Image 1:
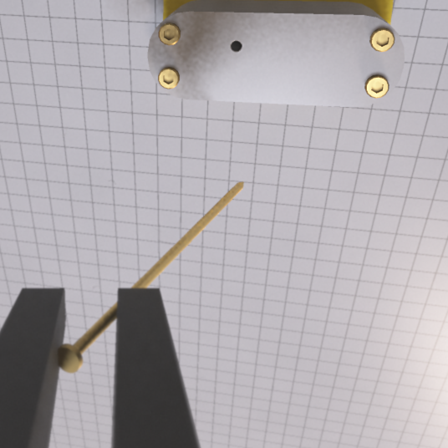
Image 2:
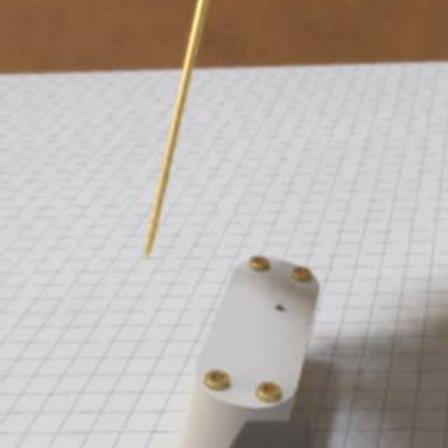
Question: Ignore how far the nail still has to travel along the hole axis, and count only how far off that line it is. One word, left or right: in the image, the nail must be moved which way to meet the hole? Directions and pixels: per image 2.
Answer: right

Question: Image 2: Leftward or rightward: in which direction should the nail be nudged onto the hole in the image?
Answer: Rightward

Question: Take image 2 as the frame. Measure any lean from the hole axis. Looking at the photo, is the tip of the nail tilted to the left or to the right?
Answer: To the left.

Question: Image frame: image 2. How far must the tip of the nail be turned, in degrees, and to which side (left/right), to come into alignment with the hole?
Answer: 2 degrees, right

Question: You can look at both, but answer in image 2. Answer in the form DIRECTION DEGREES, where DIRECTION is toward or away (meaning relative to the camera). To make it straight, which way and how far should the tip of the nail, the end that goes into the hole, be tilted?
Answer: away 16

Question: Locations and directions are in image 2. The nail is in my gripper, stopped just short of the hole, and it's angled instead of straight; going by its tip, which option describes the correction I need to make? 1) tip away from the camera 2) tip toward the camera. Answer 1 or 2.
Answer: 1

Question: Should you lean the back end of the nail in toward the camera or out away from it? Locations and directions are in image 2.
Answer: toward
